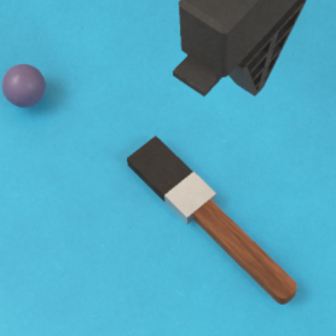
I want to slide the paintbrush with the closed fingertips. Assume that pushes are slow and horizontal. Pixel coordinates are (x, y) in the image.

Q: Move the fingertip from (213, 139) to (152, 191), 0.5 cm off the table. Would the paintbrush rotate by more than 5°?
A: Yes.
